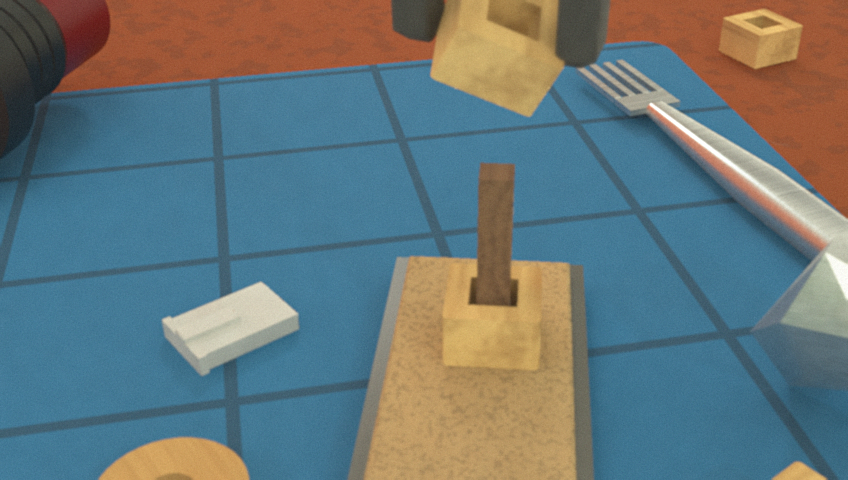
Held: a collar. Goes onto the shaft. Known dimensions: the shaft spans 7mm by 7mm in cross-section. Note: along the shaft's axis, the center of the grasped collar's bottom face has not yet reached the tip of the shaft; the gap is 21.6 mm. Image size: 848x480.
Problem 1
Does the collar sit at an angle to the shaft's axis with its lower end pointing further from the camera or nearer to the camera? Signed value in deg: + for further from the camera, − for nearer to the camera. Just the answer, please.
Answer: 17
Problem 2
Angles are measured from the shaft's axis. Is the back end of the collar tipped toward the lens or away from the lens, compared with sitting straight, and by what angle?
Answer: Toward the lens, 17°
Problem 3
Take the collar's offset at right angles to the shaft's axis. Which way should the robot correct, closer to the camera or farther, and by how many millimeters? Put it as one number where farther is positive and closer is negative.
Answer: -2 mm
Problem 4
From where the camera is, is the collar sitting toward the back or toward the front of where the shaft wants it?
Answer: back
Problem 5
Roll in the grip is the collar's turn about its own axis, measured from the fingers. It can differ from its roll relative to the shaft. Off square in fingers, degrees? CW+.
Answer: -16°
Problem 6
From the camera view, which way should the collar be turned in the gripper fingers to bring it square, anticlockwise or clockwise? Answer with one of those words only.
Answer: clockwise
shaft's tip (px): (496, 171)
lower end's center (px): (484, 64)
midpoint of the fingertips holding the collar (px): (497, 44)
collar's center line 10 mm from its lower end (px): (507, 24)
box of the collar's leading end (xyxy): [429, 11, 535, 119]
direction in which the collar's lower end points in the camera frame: [-0.38, 0.58, 0.72]
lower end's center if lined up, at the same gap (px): (499, 69)
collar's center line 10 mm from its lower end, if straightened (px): (485, 12)
